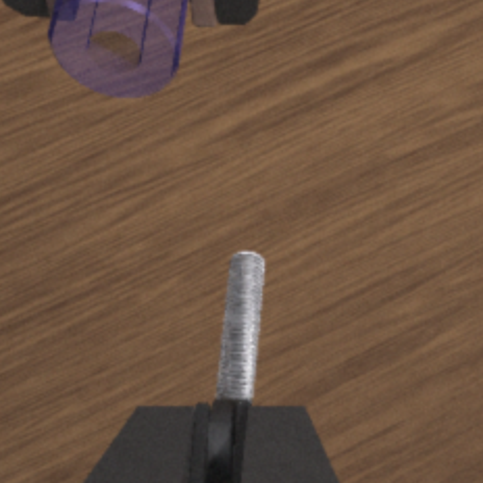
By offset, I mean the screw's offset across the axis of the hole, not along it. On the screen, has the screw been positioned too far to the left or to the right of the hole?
It has been positioned too far to the right.
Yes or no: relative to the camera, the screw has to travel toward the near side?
Yes
